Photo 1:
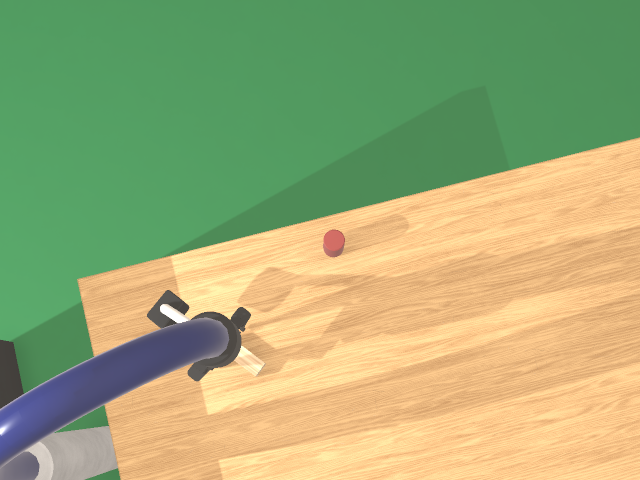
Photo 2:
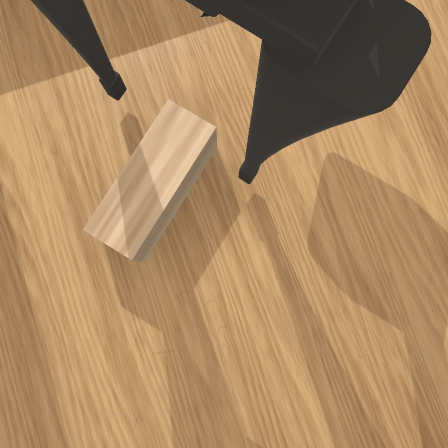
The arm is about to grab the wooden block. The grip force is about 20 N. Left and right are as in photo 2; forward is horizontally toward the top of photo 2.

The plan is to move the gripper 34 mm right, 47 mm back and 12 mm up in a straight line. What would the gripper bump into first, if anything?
The wooden block
